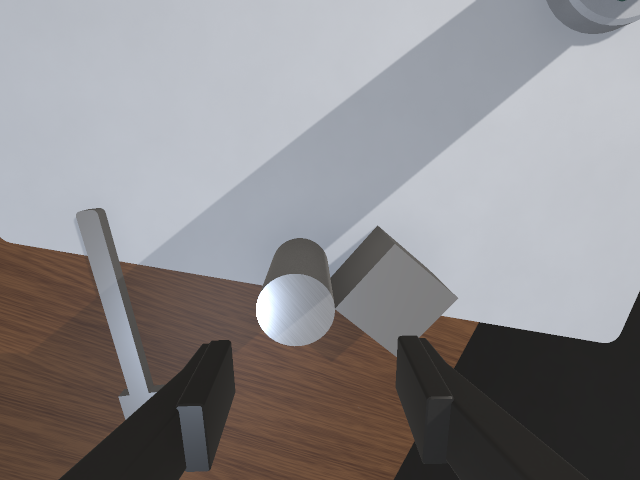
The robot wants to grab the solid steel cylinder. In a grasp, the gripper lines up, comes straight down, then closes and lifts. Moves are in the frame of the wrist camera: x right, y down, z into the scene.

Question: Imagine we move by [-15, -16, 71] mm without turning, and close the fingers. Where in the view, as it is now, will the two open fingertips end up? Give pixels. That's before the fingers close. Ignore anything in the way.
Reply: [238, 298] and [345, 296]

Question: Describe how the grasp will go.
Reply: It's held firmly, and lifts cleanly.
